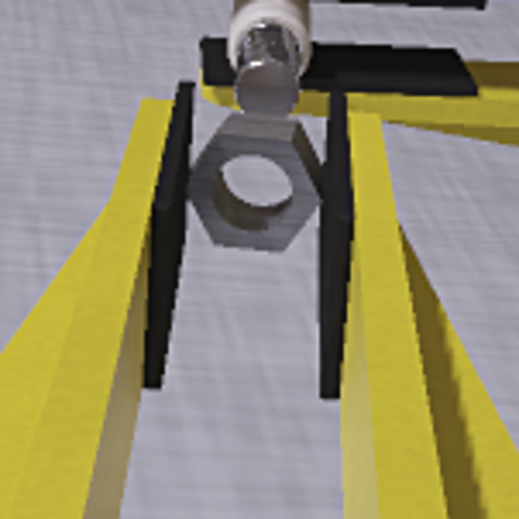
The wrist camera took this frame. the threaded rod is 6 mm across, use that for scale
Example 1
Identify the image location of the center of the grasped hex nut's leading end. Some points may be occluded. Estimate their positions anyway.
[261, 168]
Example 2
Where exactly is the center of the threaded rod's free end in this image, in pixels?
[266, 92]
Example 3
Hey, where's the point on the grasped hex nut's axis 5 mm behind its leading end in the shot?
[252, 193]
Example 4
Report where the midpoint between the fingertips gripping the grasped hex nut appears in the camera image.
[257, 164]
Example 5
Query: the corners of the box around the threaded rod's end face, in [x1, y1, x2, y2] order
[234, 60, 299, 123]
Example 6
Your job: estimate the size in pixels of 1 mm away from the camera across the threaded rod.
10.8
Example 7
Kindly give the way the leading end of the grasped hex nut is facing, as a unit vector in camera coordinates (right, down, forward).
[0.09, -0.31, 0.95]
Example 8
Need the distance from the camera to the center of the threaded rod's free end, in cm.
16.7 cm
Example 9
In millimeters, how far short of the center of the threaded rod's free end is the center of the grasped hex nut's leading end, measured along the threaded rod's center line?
15.0 mm
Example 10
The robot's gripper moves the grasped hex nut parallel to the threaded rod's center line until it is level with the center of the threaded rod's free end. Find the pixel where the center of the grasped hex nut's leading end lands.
[265, 111]
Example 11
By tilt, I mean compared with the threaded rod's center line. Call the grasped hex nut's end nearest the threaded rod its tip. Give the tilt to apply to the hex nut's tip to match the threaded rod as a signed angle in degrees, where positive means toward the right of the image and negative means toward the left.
-7°
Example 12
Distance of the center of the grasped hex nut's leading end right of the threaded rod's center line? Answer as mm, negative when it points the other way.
0.0
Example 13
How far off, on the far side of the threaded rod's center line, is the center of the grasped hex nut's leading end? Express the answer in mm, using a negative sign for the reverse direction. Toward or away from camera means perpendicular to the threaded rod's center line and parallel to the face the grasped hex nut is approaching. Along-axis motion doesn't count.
1.8
